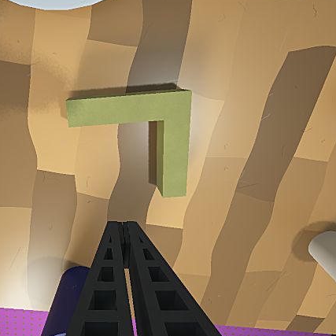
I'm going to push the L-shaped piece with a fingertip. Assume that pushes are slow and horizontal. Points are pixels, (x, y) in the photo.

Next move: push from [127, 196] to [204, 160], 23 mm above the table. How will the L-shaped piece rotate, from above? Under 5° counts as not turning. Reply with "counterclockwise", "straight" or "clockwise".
counterclockwise
